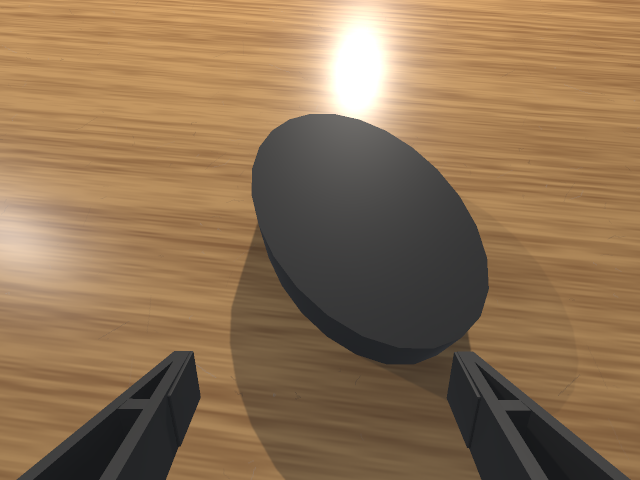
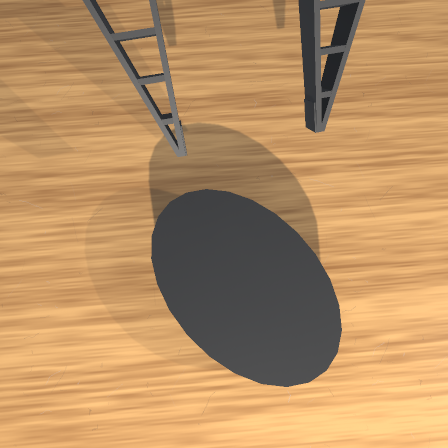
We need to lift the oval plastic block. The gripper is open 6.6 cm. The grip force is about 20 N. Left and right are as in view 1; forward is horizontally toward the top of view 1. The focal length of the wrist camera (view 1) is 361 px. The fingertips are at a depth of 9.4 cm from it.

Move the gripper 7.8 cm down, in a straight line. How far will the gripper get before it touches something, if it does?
About 5.2 cm

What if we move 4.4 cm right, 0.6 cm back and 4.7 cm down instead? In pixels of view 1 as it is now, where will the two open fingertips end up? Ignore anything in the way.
(353, 410) and (533, 411)

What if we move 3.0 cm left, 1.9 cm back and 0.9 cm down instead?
(81, 455) and (334, 456)
